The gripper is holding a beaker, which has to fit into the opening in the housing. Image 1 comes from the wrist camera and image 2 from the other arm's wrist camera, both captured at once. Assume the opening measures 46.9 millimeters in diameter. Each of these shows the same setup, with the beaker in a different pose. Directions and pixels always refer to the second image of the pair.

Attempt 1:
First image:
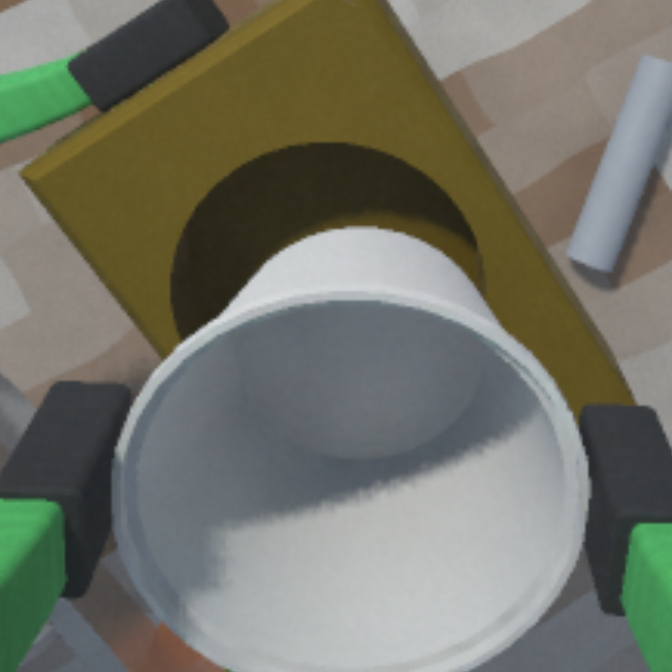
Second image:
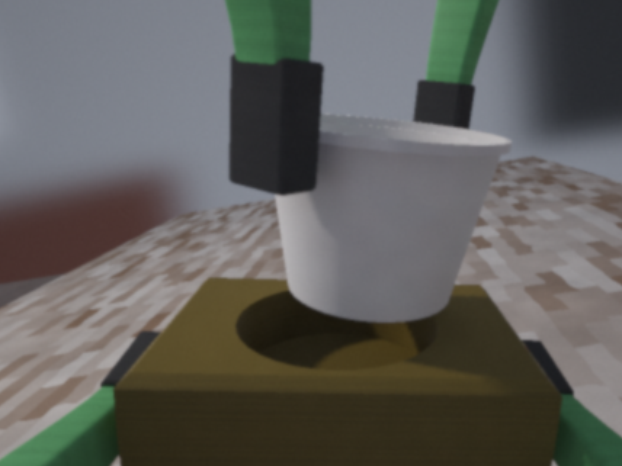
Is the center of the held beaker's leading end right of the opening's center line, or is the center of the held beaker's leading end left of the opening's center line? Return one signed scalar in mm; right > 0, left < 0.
7
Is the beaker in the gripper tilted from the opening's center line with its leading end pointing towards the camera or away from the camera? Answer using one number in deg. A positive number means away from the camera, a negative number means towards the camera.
2
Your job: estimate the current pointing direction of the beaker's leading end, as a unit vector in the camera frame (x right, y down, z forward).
[-0.10, 0.95, 0.29]
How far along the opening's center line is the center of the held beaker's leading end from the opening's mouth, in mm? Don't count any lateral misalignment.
8 mm

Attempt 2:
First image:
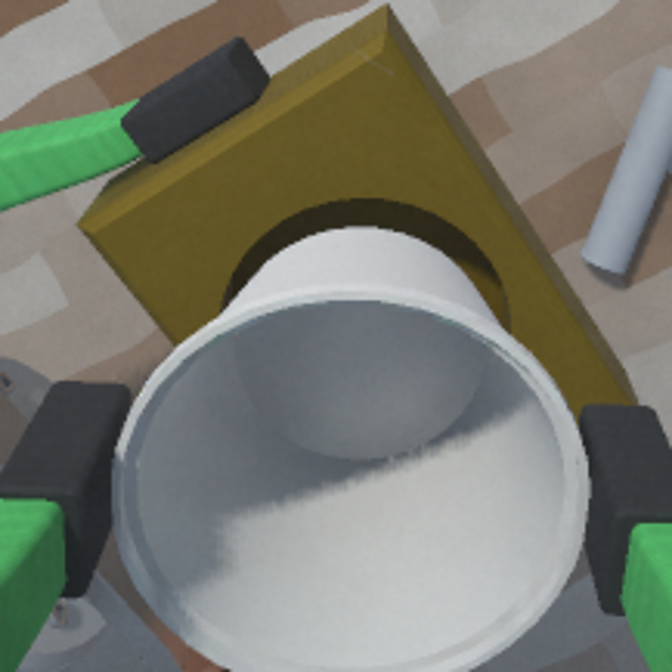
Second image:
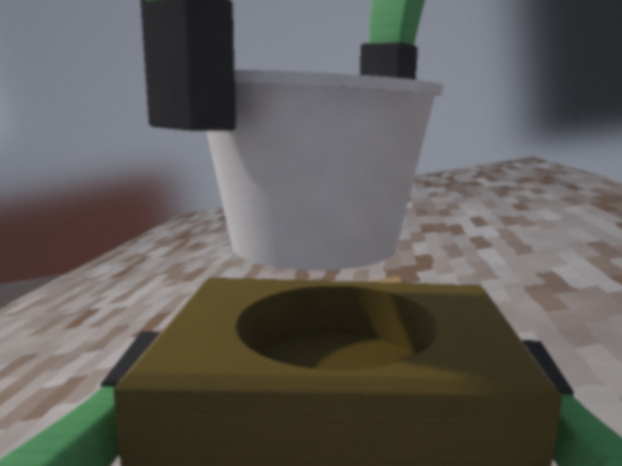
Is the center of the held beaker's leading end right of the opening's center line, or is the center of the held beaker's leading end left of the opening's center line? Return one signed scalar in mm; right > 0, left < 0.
-6
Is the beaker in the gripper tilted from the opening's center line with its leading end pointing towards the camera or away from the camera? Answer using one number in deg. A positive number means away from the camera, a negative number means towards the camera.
0
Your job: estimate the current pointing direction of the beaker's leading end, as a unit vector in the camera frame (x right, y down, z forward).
[-0.05, 0.97, 0.26]
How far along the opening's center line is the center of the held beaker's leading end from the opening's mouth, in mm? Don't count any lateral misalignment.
17 mm

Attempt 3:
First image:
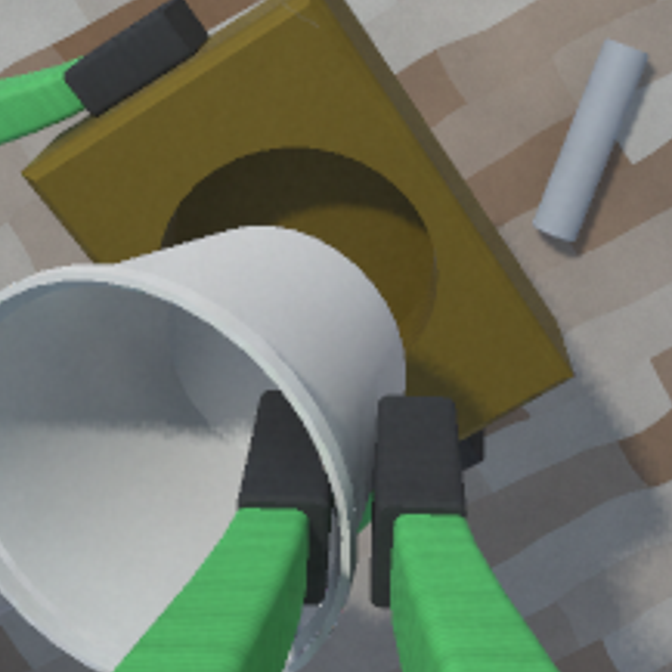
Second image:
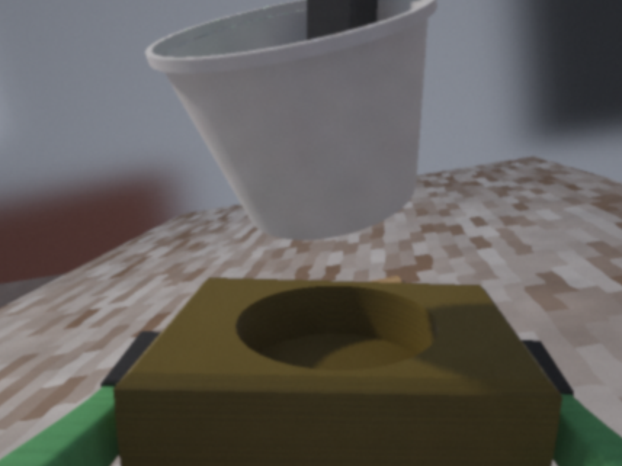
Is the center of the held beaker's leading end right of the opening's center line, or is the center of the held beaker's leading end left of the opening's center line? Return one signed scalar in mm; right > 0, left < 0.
-2
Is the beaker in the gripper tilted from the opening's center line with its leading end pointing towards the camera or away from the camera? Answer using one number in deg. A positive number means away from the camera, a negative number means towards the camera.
17
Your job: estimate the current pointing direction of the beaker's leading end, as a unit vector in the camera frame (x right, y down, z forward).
[0.16, 0.83, 0.53]
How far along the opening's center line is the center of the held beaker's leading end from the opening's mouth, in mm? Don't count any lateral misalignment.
30 mm

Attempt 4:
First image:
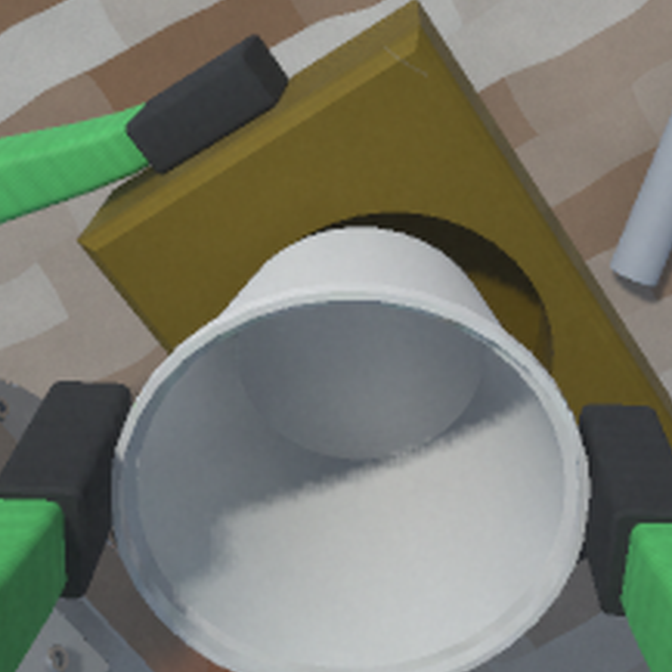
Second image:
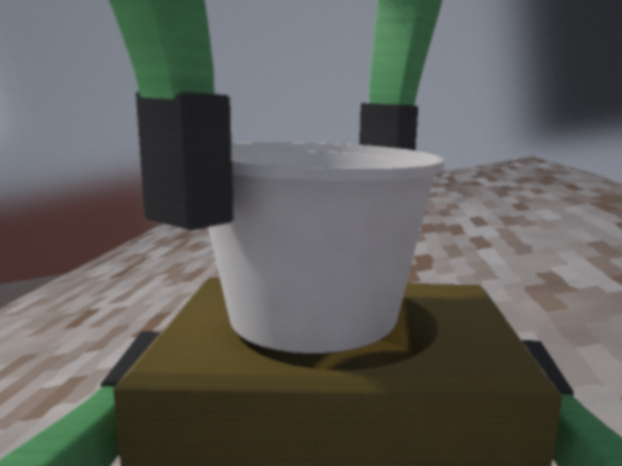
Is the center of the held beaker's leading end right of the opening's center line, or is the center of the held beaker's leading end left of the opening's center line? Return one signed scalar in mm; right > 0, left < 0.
-5
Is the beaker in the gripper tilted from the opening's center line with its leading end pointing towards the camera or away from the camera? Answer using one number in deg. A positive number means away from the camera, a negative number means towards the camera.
0
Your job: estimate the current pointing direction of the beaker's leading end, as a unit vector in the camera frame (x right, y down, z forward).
[-0.05, 0.97, 0.26]
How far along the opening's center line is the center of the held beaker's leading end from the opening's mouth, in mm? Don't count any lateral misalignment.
2 mm

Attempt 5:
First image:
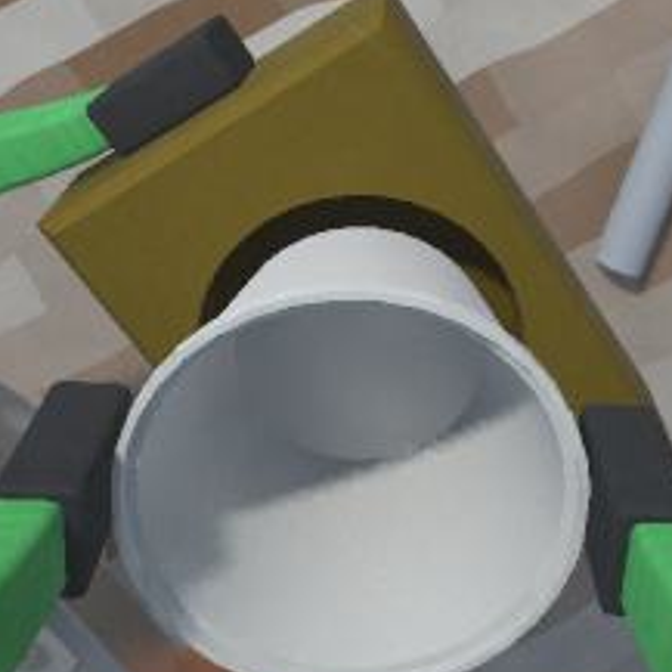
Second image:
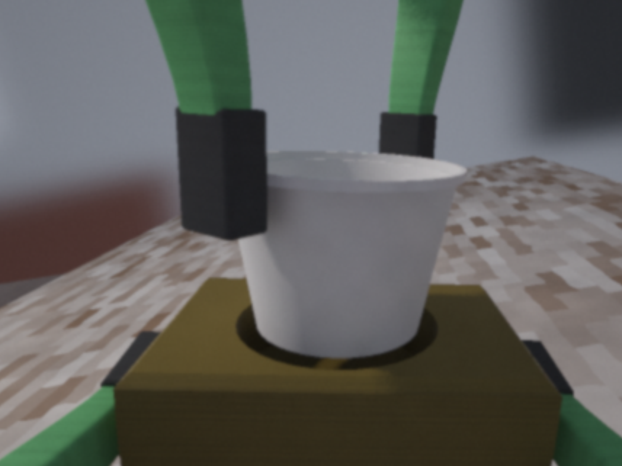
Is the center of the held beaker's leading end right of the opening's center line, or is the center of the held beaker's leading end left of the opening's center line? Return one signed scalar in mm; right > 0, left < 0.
0
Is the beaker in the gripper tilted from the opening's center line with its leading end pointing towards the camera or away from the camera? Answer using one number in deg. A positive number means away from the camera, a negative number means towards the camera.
0
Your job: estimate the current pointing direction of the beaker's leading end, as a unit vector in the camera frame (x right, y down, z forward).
[-0.05, 0.97, 0.26]
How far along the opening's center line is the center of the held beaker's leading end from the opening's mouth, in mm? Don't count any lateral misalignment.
0 mm

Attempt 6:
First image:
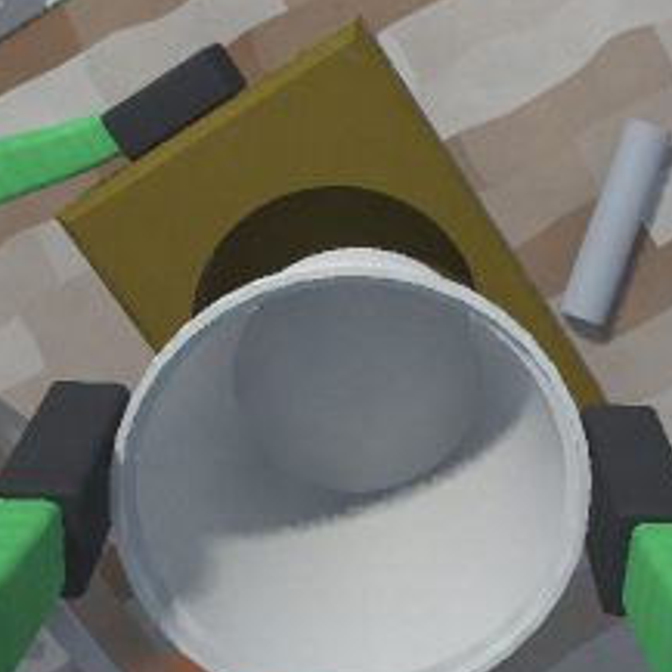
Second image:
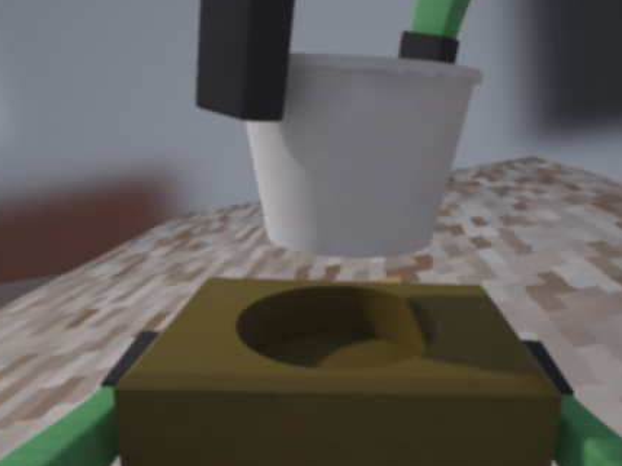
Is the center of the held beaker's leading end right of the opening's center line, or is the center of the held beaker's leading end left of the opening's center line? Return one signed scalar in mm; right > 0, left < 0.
2
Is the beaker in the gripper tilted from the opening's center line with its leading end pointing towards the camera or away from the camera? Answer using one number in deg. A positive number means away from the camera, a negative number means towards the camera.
0
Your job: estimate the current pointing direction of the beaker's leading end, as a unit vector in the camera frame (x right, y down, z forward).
[-0.05, 0.97, 0.25]
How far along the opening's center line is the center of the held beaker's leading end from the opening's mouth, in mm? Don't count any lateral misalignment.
20 mm
